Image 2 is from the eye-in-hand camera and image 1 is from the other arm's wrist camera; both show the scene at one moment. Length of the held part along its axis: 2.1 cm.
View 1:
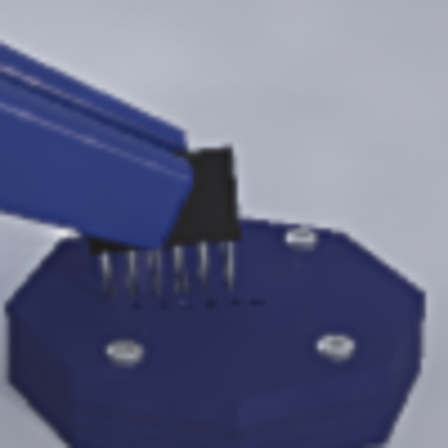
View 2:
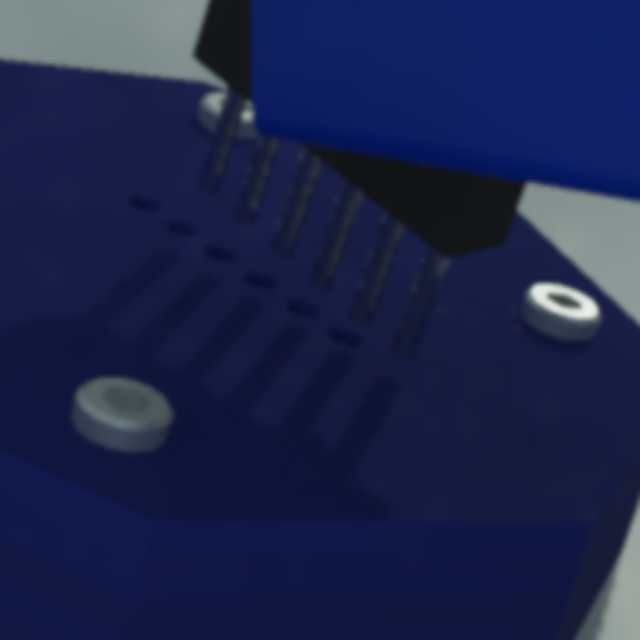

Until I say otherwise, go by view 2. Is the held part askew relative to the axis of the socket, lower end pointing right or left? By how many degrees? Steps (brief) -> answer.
Lower end at [300, 267]
10 mm back along its center line: [351, 115]
If it were straight, that would be at [346, 107]
The difference has a component of 6.6 px right
At about 17.95 px/mm, that's 6.6 / 17.95 = 0.4 mm
Its upper end leans asin(0.4 / 10) = 2° that way, so its lower end points left
Final answer: Left, 2 deg

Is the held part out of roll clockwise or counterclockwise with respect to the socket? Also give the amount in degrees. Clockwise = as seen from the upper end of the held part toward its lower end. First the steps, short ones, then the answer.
Across its lower end, its midline runs from [203, 184] to [408, 358]
Matched to the socket, that would run from [198, 185] to [412, 356]
So it's rolled about 2° clockwise
Final answer: Clockwise, 2 deg

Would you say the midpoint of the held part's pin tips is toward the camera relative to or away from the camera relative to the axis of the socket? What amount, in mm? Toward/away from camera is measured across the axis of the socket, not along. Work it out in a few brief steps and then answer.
View 2: lower end at [300, 267], socket at [240, 266]
View 1: lower end at [169, 292], socket at [197, 303]
Let g be the gap along the axis, d the offset away from view 2's camera, and s the offset to the right in view 2
s ≈ 3.4 mm
In view 2 it looks 0.9 mm out along the axis: 0.92 g + 0.39 d - 0.01 s = 0.9
In view 1 it looks -4.1 mm across the axis (right is positive): 0.71 d - 0.71 s = -4.1
Solving: g = 2.0 mm, d = -2.4 mm
Final answer: Toward, 2.4 mm

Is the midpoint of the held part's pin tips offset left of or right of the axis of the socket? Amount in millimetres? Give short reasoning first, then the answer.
Lower end at [300, 267], socket at [240, 266]
Gap along the axis ≈ 2.0 mm
Pushed straight in, it lands at [291, 298]
Its miss has a component of 58.3 px right
Scale that way ≈ 17.22 px/mm
Offset = 58.3 / 17.22 = 3.4 mm
Final answer: Right, 3.4 mm

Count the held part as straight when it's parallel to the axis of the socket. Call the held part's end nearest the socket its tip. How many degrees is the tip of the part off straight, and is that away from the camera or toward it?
6°, away from the camera

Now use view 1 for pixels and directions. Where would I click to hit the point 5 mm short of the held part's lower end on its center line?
[166, 260]

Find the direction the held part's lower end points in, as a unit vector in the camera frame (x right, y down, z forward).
[0.09, 0.95, 0.30]

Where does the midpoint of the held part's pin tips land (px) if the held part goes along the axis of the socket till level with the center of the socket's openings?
[169, 304]

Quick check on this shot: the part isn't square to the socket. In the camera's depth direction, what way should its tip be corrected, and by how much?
Away from the camera, 3°

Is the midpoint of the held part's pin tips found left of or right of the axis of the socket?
Left

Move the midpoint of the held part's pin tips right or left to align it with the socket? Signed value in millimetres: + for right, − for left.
4.1

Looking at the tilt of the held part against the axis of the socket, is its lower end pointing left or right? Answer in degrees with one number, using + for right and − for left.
6

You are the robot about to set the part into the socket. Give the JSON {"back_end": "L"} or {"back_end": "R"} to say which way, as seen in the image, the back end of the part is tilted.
{"back_end": "L"}
